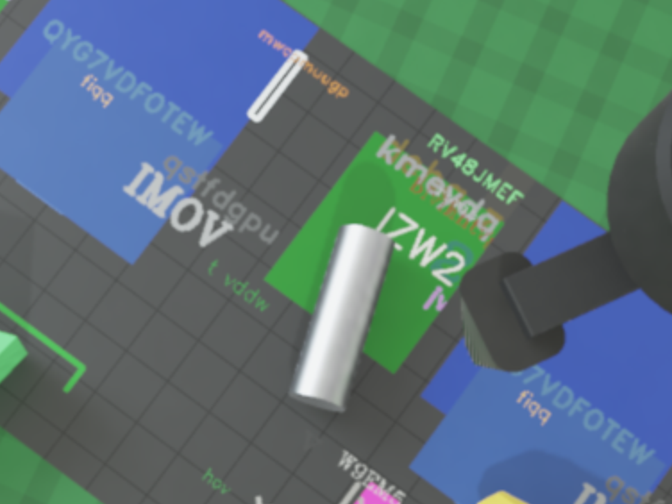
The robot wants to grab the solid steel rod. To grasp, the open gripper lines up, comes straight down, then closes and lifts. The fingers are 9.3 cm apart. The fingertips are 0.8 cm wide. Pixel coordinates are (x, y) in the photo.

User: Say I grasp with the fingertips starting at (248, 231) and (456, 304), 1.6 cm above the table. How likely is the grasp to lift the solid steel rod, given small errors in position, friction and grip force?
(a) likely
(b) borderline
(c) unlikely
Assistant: b
